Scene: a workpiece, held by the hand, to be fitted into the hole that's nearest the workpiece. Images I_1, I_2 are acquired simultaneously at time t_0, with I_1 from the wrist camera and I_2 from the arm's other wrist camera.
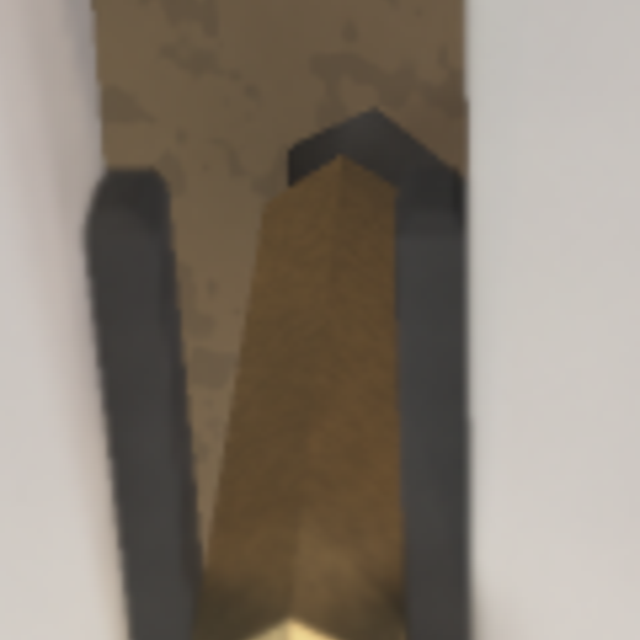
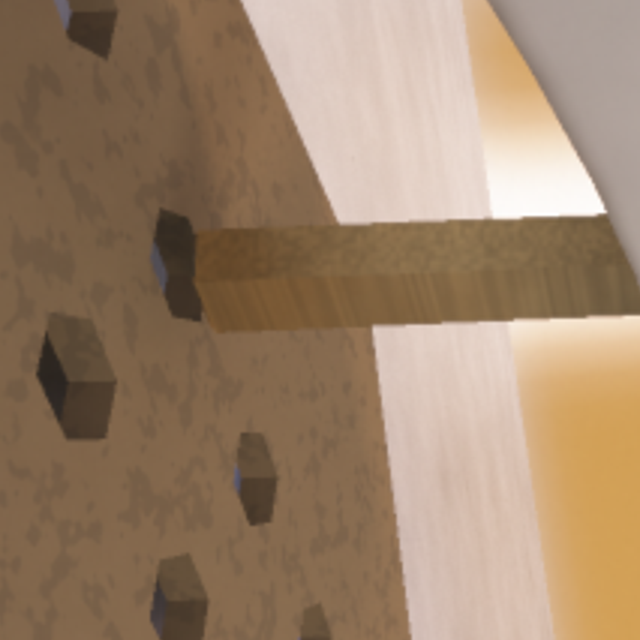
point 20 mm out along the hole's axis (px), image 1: (347, 419)

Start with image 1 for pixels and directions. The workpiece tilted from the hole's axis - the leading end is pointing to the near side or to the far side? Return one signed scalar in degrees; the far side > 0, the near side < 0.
+1.1

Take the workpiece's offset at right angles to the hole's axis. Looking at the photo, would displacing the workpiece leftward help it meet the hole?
No

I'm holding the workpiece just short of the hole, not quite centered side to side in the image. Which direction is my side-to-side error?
Leftward.
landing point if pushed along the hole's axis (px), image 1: (348, 226)
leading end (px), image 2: (213, 282)

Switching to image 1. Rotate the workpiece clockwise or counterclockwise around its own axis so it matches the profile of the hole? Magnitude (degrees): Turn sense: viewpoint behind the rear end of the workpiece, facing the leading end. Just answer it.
7.2° clockwise

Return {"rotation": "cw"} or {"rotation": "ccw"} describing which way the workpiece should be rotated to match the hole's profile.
{"rotation": "cw"}
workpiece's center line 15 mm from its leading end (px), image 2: (433, 273)

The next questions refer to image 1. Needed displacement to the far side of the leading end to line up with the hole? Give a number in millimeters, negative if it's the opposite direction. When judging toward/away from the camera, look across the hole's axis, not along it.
-0.9

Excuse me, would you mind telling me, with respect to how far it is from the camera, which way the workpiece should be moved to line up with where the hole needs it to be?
Nearer the camera
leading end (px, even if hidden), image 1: (346, 246)
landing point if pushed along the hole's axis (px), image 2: (181, 282)
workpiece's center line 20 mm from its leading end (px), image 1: (325, 456)
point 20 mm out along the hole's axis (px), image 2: (474, 260)
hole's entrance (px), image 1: (366, 207)
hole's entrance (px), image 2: (180, 266)
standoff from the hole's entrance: 2.2 mm
